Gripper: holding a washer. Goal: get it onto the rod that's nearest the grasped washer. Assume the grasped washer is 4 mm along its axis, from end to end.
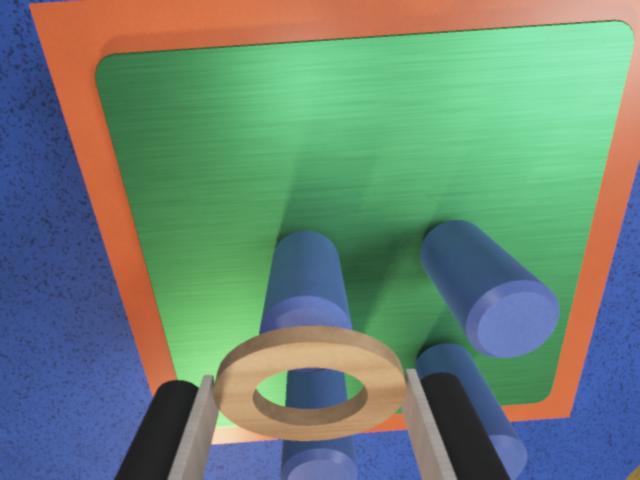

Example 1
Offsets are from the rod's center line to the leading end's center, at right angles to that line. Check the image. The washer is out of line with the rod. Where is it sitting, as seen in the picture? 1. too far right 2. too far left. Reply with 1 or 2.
1
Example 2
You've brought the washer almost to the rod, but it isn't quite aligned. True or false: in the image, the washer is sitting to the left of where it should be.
False
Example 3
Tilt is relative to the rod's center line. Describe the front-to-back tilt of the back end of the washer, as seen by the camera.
Leaning away from the camera
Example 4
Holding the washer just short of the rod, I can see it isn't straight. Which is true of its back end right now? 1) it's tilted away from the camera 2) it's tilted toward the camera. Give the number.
1
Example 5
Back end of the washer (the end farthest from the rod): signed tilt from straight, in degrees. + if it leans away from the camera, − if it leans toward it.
16°
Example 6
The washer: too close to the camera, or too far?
Too far
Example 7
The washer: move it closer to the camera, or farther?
Closer
